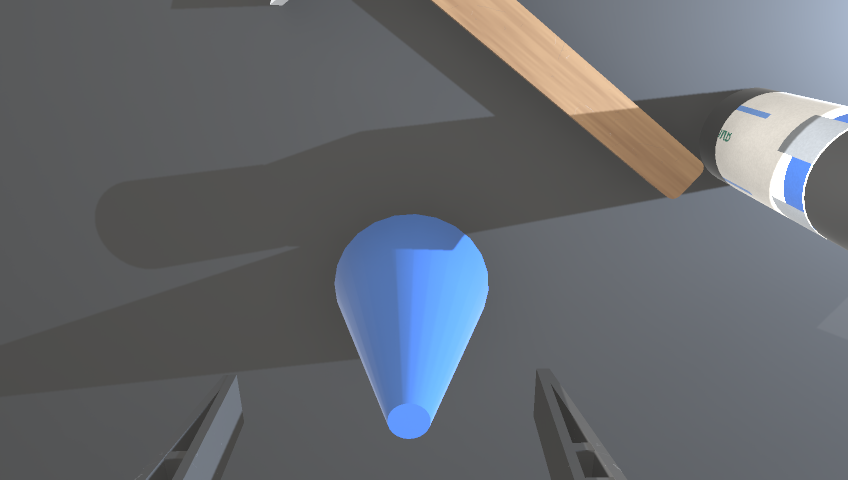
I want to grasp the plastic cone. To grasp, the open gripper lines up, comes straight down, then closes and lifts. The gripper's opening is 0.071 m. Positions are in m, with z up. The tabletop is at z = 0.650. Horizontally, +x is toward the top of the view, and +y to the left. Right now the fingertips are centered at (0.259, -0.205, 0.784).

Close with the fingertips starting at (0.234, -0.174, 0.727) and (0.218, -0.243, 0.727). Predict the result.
It's held firmly, and lifts cleanly.
